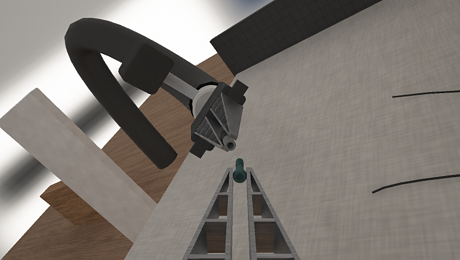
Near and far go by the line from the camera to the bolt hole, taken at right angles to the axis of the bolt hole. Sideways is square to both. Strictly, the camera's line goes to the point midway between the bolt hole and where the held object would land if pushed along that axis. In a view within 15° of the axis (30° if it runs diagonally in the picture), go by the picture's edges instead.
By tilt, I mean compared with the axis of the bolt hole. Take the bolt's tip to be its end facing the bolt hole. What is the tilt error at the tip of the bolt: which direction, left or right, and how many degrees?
Right, 7°

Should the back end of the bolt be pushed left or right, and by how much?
Right, 7°

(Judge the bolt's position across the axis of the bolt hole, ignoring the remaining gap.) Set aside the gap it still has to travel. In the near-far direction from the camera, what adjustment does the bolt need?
Move it farther from the camera.

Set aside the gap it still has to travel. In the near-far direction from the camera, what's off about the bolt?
It's too near the camera.

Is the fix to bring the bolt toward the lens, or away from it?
Away from the lens, 6.5 mm.
